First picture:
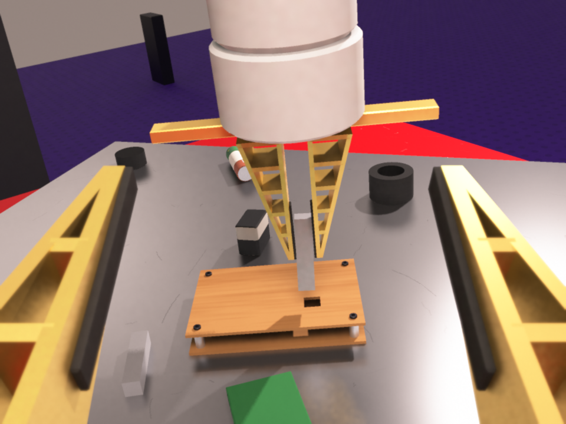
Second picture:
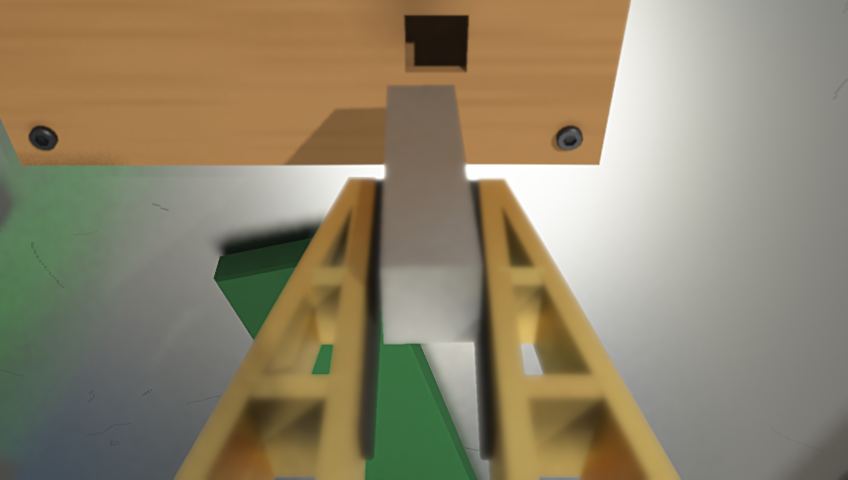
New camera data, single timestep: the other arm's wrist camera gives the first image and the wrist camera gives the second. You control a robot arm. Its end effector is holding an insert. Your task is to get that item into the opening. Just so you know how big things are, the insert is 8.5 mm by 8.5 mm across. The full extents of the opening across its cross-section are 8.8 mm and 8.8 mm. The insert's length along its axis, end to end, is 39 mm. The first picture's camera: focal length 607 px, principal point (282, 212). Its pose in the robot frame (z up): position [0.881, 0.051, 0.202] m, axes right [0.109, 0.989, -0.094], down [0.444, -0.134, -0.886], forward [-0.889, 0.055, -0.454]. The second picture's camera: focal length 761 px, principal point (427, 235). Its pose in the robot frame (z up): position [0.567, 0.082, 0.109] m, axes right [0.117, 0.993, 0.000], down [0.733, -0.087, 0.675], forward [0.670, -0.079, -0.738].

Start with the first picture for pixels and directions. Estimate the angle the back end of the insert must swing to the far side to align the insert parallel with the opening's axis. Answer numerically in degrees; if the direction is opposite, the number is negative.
-8
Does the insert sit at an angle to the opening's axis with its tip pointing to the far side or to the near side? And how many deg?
Near side, 8°
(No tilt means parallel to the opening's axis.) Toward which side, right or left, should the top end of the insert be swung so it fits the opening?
left
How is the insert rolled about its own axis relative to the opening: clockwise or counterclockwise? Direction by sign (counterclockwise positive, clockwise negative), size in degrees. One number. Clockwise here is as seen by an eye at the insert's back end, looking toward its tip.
0
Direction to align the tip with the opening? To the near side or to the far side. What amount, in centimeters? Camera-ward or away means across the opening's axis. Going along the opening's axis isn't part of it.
Far side, 0.36 cm
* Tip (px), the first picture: (306, 286)
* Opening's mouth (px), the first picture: (312, 301)
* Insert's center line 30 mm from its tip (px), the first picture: (303, 232)
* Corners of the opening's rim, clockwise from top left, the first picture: (303, 297), (320, 296), (320, 306), (304, 307)
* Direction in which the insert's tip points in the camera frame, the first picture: [0.06, 0.95, 0.32]
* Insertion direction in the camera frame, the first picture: [0.09, 0.89, 0.45]
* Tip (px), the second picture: (420, 116)
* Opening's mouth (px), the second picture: (436, 44)
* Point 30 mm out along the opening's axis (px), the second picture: (438, 179)
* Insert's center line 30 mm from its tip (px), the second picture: (428, 249)
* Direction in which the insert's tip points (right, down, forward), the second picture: [-0.03, -0.56, 0.83]
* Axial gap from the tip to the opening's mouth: 1.22 cm
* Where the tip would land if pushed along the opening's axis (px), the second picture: (421, 67)
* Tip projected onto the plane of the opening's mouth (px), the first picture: (308, 306)
